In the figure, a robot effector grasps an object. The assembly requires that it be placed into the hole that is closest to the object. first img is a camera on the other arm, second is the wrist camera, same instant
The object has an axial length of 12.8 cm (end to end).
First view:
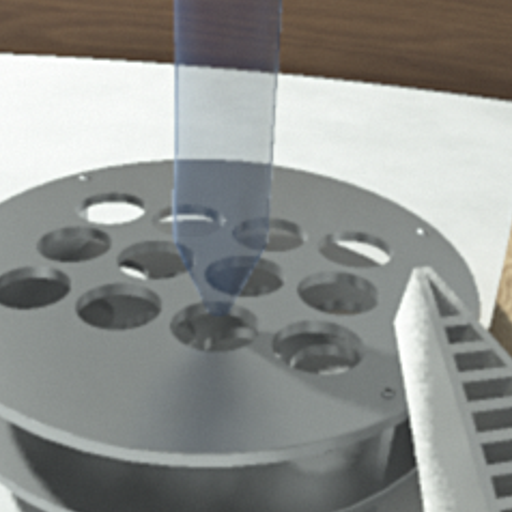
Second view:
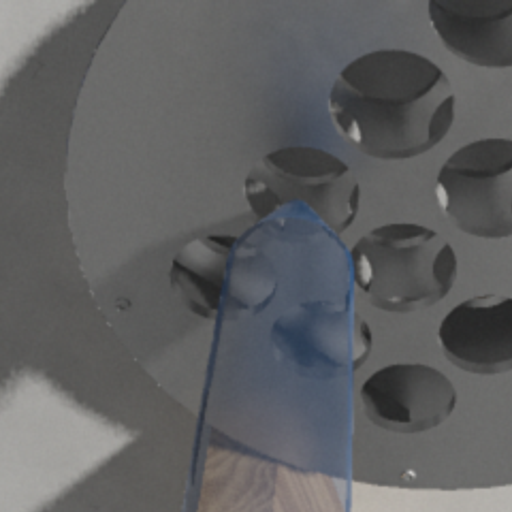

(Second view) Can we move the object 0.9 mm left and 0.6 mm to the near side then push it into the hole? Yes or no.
No. That move goes the wrong way. Shift the object 0.9 mm right and 0.6 mm to the near side. Then slide it straight in.
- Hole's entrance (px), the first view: [215, 325]
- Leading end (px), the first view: [218, 310]
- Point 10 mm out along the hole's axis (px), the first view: [216, 298]
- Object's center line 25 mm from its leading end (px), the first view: [220, 238]
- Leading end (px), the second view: [295, 211]
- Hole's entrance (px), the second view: [301, 197]
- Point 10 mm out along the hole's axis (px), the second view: [298, 218]
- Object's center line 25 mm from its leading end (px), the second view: [290, 271]
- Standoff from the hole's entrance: 6.2 mm
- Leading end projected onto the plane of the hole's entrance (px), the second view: [297, 198]
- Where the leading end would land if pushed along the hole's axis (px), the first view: [217, 326]
